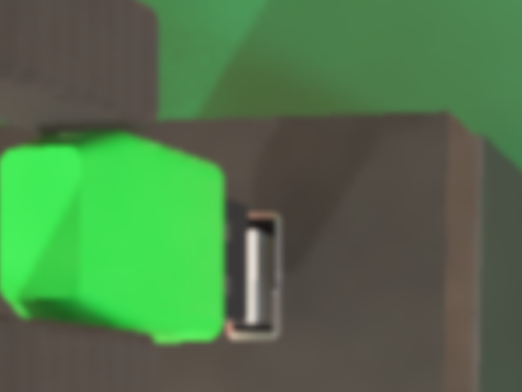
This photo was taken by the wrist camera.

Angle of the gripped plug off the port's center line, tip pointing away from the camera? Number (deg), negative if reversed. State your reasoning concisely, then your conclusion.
If it were straight, the gripped plug would be seen about 21° from end-on
It's seen about 25° from end-on
Its back end leans 25 - 21 = 4° away from the camera, so its tip points towards the camera
=> -4
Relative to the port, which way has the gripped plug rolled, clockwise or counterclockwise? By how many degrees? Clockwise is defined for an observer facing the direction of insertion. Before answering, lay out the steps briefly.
Across its tip, its midline runs from (228, 323) to (228, 206)
Matched to the port, that would run from (227, 323) to (230, 206)
So it's rolled about 1° counterclockwise
=> Counterclockwise, 1 degree
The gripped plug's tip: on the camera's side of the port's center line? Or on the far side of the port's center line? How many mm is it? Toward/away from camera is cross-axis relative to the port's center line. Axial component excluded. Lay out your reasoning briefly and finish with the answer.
Tip at (228, 264), port at (254, 276)
Gap along the axis ≈ 3.8 mm
Pushed straight in, it lands at (241, 268)
Its miss has a component of 14.6 px away from the camera
Scale that way ≈ 9.05 px/mm
Offset = 14.6 / 9.05 = 1.6 mm
=> Far side, 1.6 mm
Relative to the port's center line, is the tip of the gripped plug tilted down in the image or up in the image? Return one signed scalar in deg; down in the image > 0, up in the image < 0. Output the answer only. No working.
-1
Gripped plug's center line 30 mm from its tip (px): (78, 231)
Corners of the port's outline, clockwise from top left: (233, 217), (277, 216), (275, 335), (231, 334)
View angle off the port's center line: 20 degrees
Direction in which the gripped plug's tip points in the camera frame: [0.34, 0.00, 0.94]
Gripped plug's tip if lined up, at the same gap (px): (242, 272)
